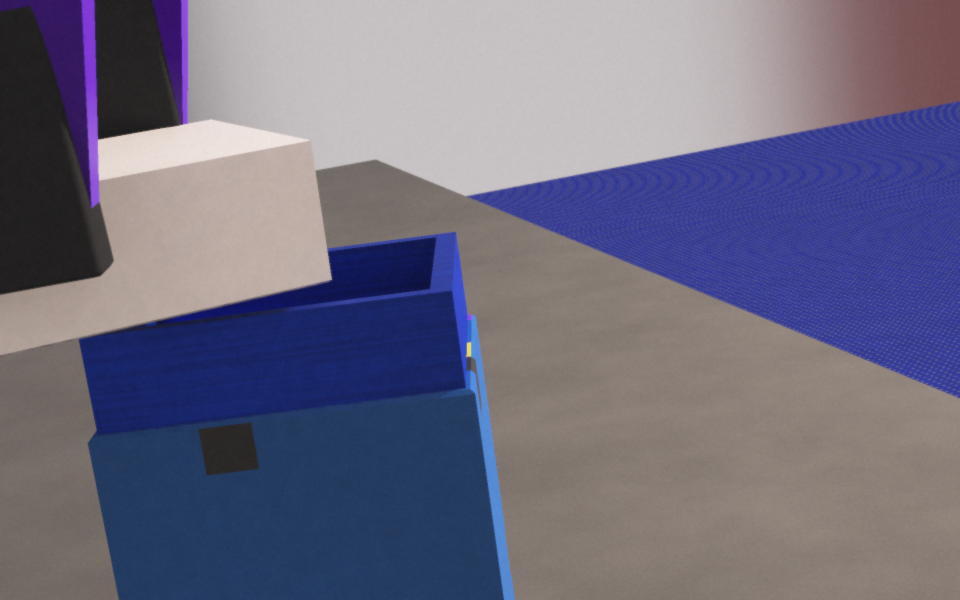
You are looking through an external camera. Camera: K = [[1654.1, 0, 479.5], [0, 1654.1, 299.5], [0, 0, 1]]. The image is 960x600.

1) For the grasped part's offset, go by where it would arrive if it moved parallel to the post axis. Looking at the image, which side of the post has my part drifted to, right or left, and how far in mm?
Left, 27.0 mm
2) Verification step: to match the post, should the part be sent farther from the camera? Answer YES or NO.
YES
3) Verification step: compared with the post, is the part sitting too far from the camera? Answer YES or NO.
NO
